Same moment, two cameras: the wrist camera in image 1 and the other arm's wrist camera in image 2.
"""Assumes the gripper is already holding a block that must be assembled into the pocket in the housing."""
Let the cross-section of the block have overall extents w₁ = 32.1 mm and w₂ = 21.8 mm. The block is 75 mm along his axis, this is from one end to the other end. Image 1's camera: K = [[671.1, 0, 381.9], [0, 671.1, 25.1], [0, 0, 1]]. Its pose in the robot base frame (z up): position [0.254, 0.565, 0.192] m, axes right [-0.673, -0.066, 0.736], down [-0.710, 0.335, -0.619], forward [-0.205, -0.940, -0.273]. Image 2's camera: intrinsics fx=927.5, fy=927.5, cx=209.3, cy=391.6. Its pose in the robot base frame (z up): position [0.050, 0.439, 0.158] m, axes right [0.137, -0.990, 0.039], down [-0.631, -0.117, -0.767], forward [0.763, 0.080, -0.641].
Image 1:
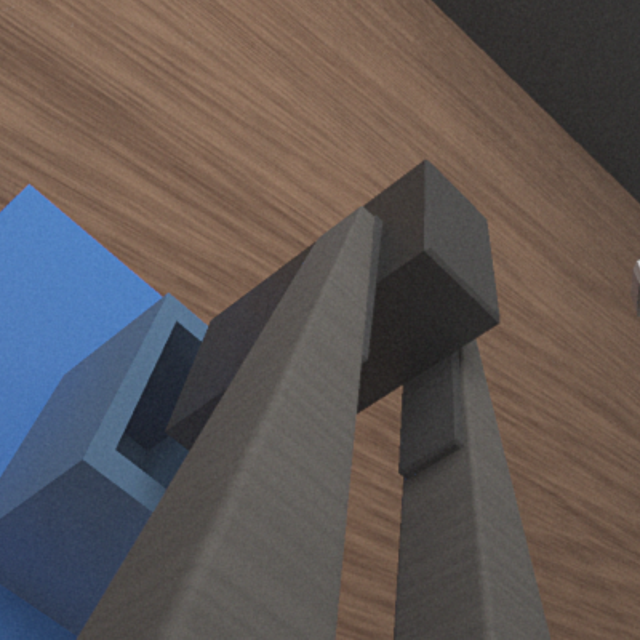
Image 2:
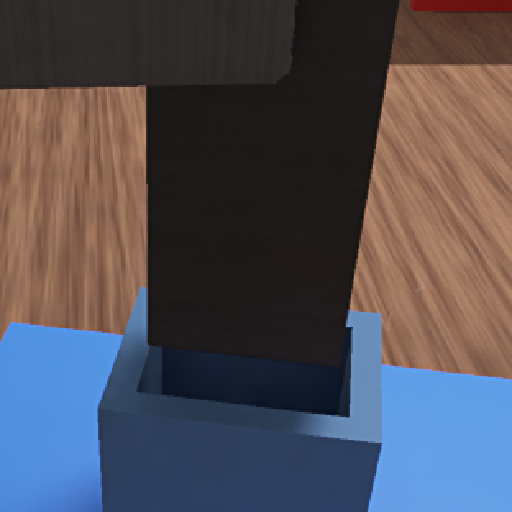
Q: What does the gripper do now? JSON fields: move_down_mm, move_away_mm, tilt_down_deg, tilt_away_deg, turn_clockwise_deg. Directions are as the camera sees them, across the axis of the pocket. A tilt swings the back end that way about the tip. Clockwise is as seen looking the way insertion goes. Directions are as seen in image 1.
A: {"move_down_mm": -2.0, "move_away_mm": -0.5, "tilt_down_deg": 0, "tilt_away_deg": 0, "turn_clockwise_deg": 0}
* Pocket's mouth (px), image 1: (189, 411)
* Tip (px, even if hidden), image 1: (221, 399)
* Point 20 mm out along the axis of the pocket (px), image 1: (245, 371)
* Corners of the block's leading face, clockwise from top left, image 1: (210, 325), (265, 373), (233, 485), (166, 432)
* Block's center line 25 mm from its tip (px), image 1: (293, 349)
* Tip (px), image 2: (249, 321)
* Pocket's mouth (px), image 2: (249, 357)
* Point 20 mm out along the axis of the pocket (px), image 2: (257, 264)
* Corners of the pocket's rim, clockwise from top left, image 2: (162, 305), (352, 326), (349, 417), (135, 392)
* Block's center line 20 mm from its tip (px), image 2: (257, 220)
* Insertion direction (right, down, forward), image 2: [-0.04, 0.77, 0.64]
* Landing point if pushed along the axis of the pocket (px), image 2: (245, 364)
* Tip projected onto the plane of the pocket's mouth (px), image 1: (195, 417)
